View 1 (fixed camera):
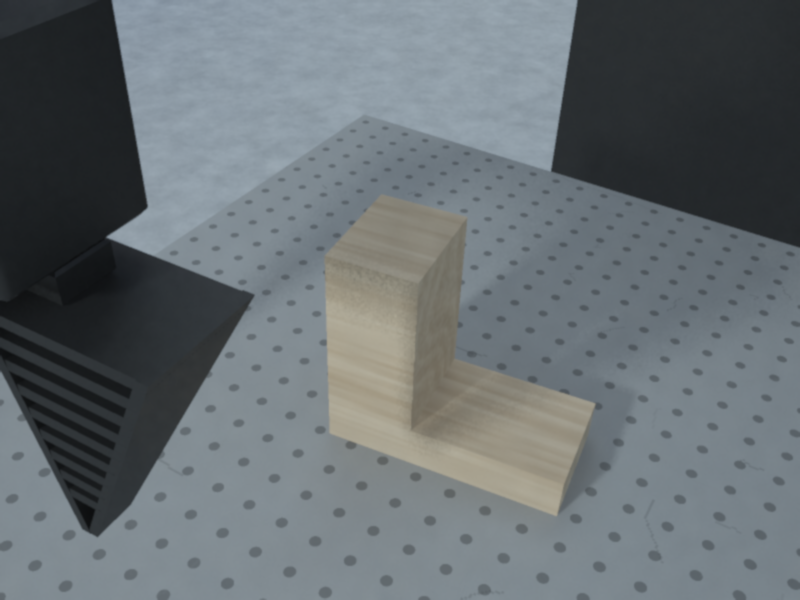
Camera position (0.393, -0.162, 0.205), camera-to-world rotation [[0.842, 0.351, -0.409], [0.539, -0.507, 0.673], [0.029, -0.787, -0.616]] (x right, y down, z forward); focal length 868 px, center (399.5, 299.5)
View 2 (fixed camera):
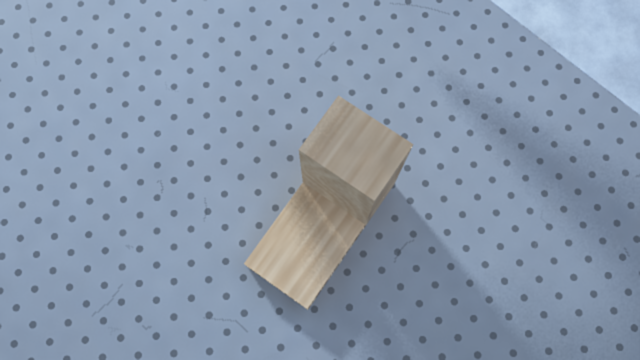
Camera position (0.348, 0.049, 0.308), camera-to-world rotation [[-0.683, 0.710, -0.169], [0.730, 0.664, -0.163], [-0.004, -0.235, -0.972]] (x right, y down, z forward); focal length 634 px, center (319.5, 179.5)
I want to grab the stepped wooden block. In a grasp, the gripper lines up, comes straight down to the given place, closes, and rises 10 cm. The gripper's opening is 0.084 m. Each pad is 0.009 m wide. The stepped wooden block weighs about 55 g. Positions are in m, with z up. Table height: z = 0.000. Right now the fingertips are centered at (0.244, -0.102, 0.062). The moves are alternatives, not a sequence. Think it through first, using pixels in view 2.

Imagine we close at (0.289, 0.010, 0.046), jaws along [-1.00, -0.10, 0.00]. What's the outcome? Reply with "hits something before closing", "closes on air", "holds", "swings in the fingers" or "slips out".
Open fingertips: (288, 244) and (406, 93)
Their height above the table: 0.046 m
Way in: clear.
The fingers overlap it by 0.023 m from their tips.
Width at the pads: 0.027 m
Once gripped, the pads press on it head-on.
Weight: about 55 g
Center of mass: (339, 190), 0.010 m horizontally from the middle of where it's gripped
The pads can hold that.
Answer: holds

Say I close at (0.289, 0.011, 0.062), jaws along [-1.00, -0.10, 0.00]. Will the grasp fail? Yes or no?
Open fingertips: (288, 239) and (413, 80)
Their height above the table: 0.062 m
Way in: clear.
The fingers overlap it by 0.007 m from their tips.
Width at the pads: 0.027 m
Once gripped, the pads press on it head-on.
Weight: about 55 g
Center of mass: (339, 190), 0.010 m horizontally from the middle of where it's gripped
The pads can hold that.
Answer: No

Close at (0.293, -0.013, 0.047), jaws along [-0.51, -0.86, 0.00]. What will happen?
Open fingertips: (278, 49) and (331, 228)
Their height above the table: 0.047 m
Way in: clear.
The fingers overlap it by 0.022 m from their tips.
They meet a corner or a slope.
That's too steep for friction to hold.
Answer: It slips out as the fingers close.

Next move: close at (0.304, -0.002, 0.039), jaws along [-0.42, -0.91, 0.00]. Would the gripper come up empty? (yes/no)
Open fingertips: (271, 93) and (342, 266)
Their height above the table: 0.039 m
Way in: clear.
The fingers overlap it by 0.030 m from their tips.
They meet a corner or a slope.
That's too steep for friction to hold.
Answer: yes
